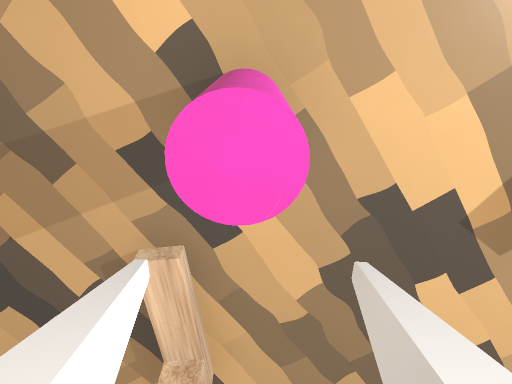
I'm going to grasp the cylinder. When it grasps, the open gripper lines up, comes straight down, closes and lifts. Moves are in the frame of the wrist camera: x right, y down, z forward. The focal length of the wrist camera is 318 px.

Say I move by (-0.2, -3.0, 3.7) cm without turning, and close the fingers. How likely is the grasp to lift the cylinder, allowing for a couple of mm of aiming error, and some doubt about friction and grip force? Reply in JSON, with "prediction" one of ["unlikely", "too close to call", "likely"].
{"prediction": "too close to call"}

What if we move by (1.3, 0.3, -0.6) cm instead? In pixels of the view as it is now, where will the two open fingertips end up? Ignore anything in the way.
(184, 282) and (400, 284)

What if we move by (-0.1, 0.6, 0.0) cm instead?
(145, 285) and (350, 287)
